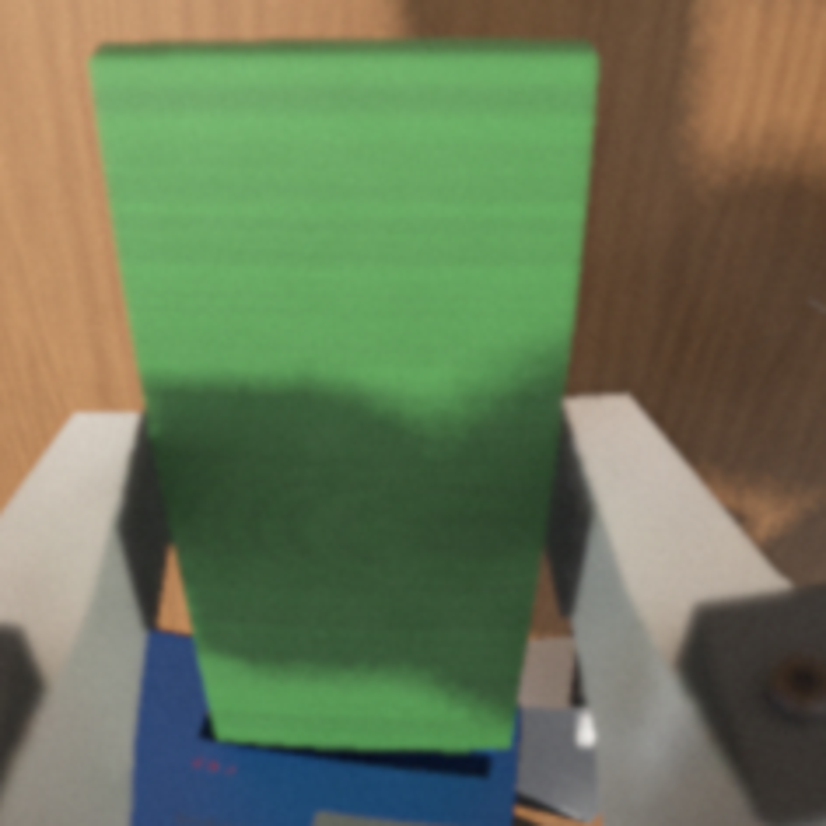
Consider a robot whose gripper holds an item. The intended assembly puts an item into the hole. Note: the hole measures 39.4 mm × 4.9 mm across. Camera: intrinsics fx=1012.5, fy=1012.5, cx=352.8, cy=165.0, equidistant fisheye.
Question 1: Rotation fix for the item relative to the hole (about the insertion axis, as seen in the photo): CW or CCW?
CW
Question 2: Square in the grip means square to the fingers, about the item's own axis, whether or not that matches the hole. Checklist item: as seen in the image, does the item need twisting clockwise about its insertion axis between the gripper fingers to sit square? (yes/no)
No
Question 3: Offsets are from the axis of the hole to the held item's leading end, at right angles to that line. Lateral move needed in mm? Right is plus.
-2.6 mm
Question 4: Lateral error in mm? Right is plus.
2.6 mm
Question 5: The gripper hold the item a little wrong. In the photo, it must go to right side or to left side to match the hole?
Left side
